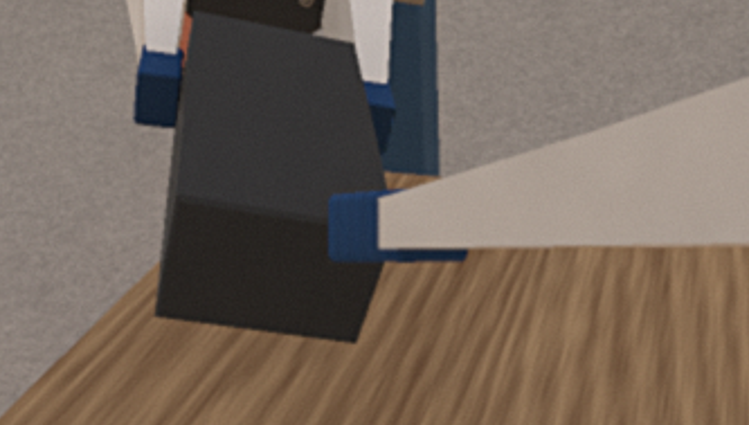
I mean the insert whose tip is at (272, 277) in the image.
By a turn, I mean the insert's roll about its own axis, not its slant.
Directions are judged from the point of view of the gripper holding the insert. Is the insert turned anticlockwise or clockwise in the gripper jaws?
Anticlockwise
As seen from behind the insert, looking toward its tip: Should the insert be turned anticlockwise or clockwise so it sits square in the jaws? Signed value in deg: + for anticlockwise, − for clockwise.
-3
